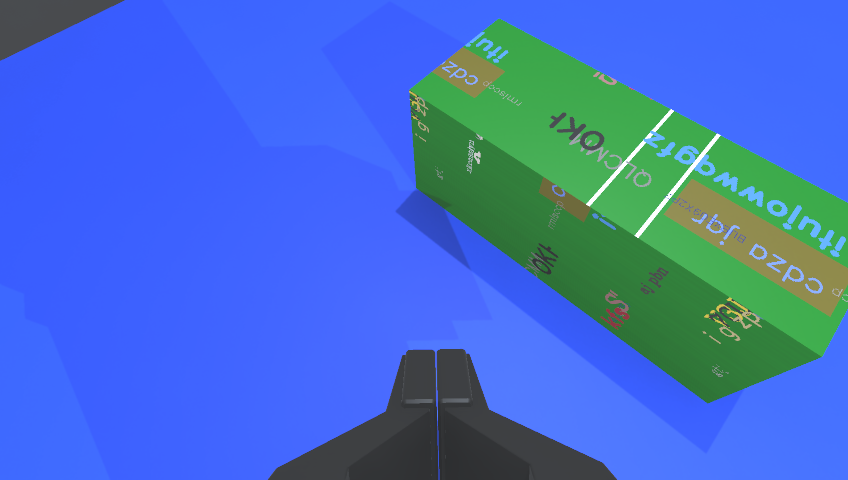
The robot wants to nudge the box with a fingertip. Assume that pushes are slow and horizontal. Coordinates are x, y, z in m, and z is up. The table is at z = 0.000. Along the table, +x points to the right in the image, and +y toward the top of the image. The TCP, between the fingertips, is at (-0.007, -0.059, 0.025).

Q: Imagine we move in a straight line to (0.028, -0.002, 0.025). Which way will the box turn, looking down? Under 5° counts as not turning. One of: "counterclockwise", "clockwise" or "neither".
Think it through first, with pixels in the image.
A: The push goes from (437, 398) to (559, 187).
In the image, it goes mostly up.
The center of mass is at (598, 202). Projected to the push's height, it's at (601, 197).
The push's line passes left of the center of mass.
Pushing up, left of the center of mass, turns it clockwise.
Answer: clockwise

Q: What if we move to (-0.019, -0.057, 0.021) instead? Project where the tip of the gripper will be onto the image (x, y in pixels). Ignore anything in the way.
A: (385, 395)

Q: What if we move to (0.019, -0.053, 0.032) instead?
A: (558, 364)

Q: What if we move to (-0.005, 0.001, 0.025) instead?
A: (439, 181)
